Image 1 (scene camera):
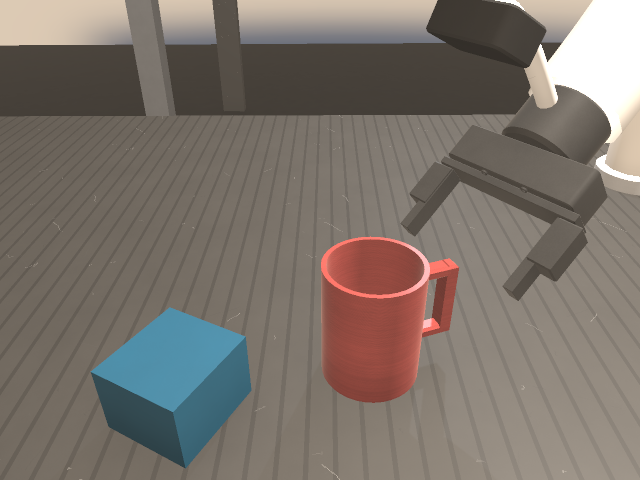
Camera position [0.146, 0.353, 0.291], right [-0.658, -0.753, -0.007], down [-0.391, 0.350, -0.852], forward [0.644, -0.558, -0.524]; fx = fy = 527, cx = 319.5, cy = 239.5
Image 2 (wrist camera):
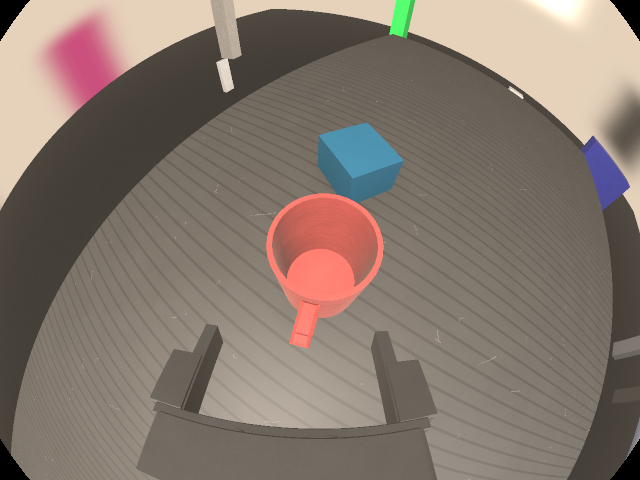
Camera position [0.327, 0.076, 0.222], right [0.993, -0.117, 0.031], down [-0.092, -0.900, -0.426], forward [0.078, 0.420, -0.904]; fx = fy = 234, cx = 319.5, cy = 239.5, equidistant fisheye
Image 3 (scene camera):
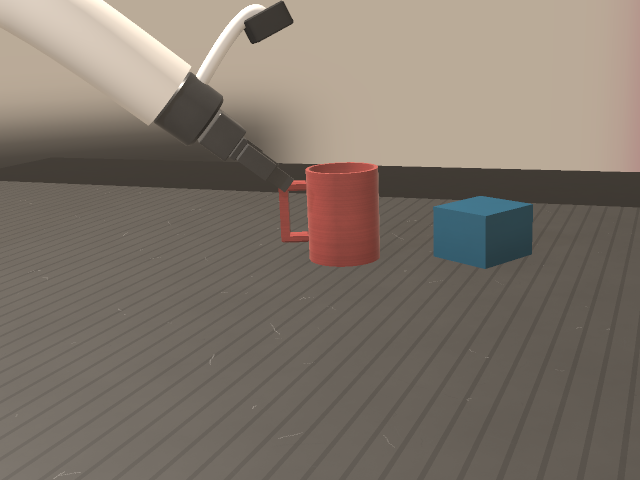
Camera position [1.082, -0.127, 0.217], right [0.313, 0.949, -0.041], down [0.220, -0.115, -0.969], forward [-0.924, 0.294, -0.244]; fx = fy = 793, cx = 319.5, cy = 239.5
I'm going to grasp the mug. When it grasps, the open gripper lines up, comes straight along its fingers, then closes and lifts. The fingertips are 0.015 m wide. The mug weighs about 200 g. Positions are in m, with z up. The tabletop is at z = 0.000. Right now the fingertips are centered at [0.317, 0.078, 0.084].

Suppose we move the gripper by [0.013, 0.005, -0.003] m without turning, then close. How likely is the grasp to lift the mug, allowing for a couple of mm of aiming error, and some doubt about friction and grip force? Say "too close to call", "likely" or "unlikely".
likely

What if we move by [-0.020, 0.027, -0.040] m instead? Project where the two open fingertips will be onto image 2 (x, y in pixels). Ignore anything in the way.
[215, 303] and [328, 310]

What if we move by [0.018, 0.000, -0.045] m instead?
[263, 336] and [380, 337]

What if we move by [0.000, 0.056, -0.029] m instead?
[234, 263] and [350, 266]

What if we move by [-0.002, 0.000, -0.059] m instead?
[244, 337] and [352, 341]

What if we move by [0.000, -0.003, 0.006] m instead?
[216, 338] and [376, 344]

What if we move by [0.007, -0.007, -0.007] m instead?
[236, 345] and [382, 349]

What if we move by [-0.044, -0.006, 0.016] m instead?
[148, 339] and [297, 361]

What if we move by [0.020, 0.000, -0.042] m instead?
[266, 335] and [384, 336]
